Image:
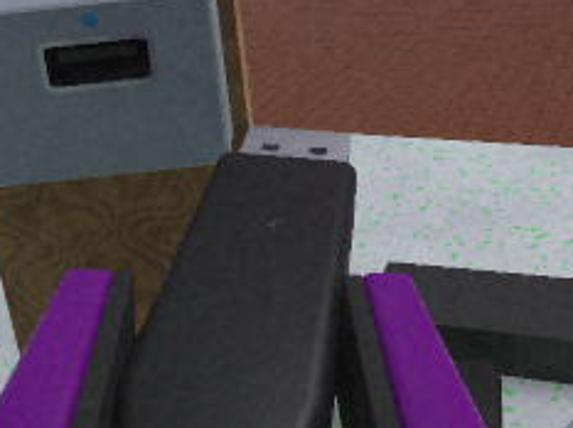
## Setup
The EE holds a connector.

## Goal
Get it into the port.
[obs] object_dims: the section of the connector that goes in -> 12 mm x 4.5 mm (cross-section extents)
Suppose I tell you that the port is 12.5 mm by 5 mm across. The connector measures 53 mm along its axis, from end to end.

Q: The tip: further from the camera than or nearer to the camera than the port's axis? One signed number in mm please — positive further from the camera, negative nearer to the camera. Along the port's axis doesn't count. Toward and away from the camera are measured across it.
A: 4
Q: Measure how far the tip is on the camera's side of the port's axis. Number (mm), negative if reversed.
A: -4
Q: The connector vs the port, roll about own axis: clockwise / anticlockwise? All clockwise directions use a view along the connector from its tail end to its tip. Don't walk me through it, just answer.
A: clockwise
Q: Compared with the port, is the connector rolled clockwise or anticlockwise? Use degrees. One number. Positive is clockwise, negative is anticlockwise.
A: 7
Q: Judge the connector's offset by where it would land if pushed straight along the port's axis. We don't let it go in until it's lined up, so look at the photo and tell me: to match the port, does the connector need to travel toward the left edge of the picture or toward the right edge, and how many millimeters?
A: Toward the left edge, 25 mm
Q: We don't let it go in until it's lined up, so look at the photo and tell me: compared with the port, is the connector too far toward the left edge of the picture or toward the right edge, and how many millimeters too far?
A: Toward the right edge, 25 mm
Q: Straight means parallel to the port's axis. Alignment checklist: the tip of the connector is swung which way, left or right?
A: right
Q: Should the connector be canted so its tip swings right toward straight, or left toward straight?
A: Left
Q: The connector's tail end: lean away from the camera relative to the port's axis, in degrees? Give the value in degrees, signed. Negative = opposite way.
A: 5
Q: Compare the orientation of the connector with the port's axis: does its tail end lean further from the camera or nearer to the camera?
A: further
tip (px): (299, 146)
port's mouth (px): (97, 62)
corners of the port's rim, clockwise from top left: (42, 48), (146, 36), (152, 77), (50, 88)
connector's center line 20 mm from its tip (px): (275, 232)
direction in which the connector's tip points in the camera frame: [0.16, -0.41, 0.90]
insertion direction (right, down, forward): [-0.01, -0.36, 0.93]
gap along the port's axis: 6 mm
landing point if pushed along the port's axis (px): (296, 129)
